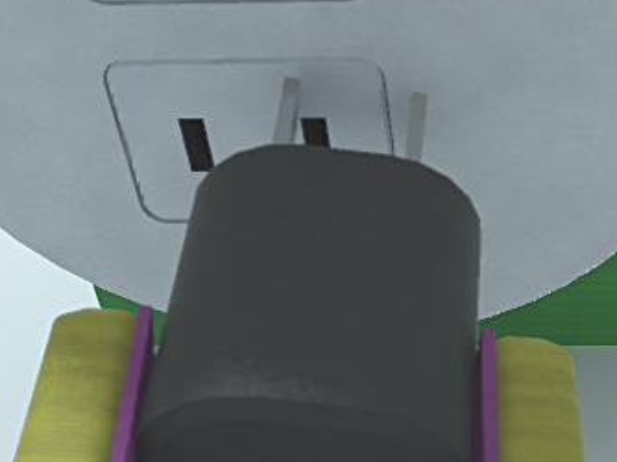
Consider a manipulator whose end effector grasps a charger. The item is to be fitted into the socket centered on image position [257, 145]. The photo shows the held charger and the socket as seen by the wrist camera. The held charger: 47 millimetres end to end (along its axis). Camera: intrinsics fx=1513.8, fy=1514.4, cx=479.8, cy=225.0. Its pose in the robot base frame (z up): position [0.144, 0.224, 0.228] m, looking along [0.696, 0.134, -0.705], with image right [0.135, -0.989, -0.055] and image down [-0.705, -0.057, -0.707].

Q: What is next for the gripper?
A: Roll the charger 10° counterclockwise, as seen from its tail end. Move the charger 9 mm left and 8 mm to the far side. Then push it straight in.
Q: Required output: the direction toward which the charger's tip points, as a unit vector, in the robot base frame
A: [0.99, 0.10, -0.01]
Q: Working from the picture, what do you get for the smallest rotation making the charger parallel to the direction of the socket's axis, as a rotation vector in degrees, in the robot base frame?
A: [0, -1, -1]
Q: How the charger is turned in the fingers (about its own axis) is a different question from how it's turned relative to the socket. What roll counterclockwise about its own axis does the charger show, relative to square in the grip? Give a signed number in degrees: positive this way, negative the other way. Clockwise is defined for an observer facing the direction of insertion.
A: 0
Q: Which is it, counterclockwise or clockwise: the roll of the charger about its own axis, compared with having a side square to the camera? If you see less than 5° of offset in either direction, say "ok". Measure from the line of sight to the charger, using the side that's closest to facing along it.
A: ok
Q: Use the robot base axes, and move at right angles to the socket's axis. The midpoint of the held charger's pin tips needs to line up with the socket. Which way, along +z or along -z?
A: -z
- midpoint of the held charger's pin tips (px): (354, 106)
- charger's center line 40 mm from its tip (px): (310, 420)
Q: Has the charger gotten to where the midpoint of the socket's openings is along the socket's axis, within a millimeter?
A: yes
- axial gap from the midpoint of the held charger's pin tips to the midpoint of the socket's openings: 0 mm
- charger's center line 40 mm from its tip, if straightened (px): (303, 423)
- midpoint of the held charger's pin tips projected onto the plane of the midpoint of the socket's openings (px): (354, 105)
